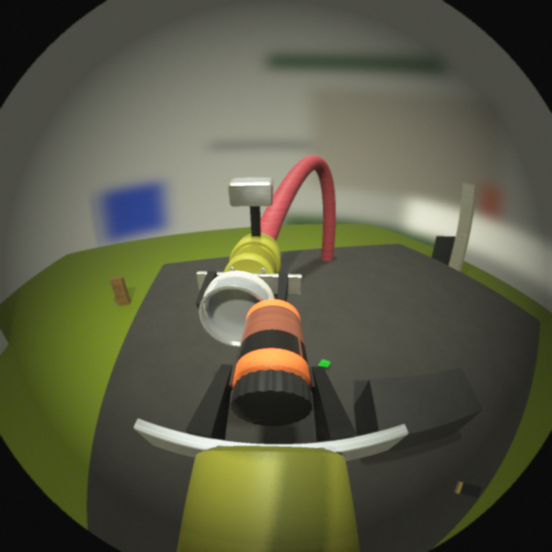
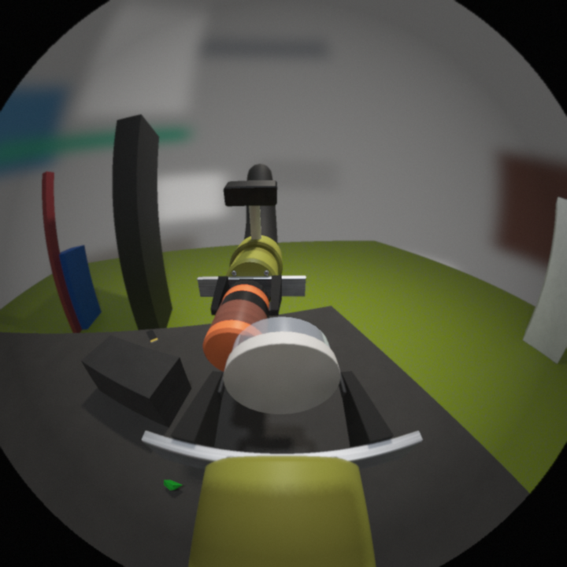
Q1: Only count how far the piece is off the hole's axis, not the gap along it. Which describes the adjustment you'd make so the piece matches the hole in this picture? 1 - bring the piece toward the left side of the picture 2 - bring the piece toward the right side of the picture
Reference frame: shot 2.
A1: 2
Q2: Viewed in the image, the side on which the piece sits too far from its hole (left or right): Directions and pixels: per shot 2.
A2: Left
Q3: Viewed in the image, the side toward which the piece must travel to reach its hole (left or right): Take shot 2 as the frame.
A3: Right
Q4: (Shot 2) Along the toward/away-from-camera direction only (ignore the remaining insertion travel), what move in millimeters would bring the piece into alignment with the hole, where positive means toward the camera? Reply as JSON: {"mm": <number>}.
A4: {"mm": 4.4}
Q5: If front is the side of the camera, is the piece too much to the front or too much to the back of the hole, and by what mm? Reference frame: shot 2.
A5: Too much to the back, 4.4 mm.
